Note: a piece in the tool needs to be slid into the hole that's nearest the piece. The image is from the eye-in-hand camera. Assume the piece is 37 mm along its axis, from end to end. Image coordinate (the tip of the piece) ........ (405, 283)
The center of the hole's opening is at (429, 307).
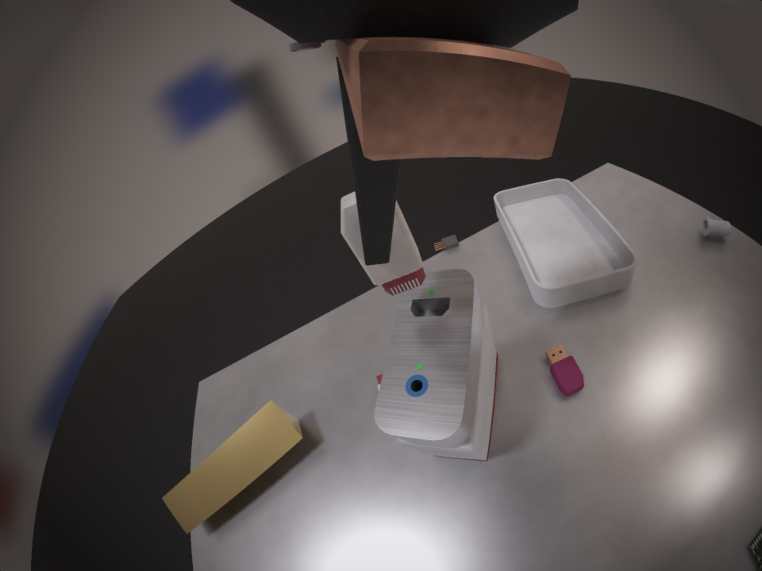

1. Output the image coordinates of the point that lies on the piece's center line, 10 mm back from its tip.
(395, 263)
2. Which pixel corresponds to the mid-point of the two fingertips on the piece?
(372, 241)
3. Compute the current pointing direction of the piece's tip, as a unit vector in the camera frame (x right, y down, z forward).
[0.39, 0.63, 0.67]
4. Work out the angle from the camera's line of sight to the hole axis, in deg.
37
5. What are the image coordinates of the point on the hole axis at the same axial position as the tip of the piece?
(415, 281)
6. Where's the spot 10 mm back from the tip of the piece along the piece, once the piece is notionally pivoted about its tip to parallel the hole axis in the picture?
(394, 264)
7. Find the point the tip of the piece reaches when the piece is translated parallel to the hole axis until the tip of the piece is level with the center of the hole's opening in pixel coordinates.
(420, 308)
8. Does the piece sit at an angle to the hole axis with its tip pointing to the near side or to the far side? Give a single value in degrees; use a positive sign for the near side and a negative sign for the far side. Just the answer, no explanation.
3
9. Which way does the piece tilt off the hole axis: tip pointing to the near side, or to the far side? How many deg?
3° to the near side
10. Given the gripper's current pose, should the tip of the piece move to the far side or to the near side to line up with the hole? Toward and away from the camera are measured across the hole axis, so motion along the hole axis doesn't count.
Near side
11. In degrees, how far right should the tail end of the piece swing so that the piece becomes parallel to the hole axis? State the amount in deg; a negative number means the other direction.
-2
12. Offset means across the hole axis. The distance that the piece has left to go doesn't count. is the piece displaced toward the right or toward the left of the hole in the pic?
toward the left
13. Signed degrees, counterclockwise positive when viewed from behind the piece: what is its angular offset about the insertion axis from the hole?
+22
